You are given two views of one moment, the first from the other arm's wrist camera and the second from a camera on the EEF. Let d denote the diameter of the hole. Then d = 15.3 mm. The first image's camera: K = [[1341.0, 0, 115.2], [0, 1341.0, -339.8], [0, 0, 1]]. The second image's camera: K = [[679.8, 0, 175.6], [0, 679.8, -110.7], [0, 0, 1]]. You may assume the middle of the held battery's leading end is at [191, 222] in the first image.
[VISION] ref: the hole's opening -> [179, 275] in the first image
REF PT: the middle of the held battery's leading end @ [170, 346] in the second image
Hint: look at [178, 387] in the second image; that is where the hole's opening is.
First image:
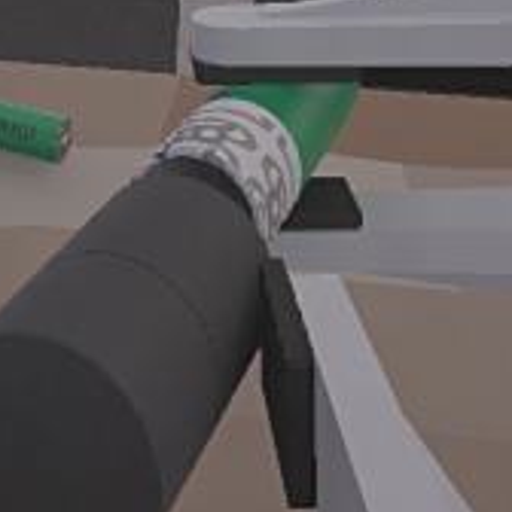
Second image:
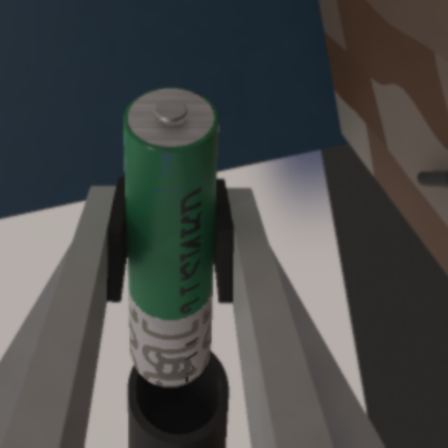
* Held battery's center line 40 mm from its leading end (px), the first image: [288, 98]
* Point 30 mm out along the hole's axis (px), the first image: [262, 164]
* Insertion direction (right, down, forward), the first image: [-0.36, -0.01, -0.93]
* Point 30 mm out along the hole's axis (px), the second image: [180, 264]
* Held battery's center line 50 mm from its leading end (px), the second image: [170, 116]
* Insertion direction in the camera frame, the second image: [-0.01, 0.93, 0.36]
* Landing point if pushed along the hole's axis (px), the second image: [170, 378]
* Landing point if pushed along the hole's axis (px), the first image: [163, 257]
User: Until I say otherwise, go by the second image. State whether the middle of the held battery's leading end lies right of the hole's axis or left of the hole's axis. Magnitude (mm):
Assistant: Left, 1.5 mm
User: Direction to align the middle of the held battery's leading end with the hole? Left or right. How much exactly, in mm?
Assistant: Right, 1.5 mm
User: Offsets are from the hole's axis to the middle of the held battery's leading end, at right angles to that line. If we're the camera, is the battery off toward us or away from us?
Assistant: away from us
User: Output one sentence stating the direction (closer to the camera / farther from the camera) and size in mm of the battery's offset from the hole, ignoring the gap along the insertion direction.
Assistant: The battery is 1.5 mm farther from the camera.
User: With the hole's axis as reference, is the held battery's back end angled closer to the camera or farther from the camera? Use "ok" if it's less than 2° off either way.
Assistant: ok
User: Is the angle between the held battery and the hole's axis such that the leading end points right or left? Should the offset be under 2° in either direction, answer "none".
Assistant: none
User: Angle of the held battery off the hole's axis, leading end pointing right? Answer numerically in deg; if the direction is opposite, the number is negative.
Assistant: 0
